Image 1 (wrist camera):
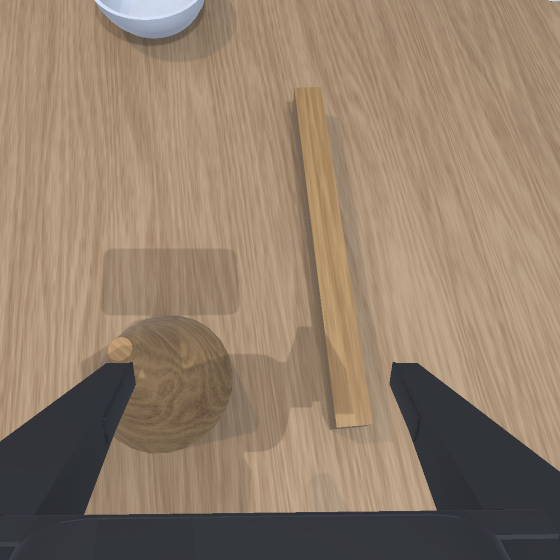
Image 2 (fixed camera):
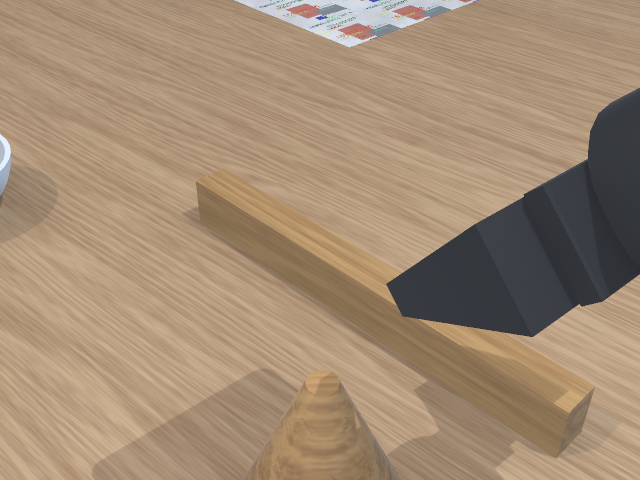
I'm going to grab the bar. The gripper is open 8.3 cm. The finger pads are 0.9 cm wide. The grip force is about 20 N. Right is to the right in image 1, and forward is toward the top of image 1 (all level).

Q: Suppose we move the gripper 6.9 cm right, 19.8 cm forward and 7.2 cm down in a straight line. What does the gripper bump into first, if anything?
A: Nothing
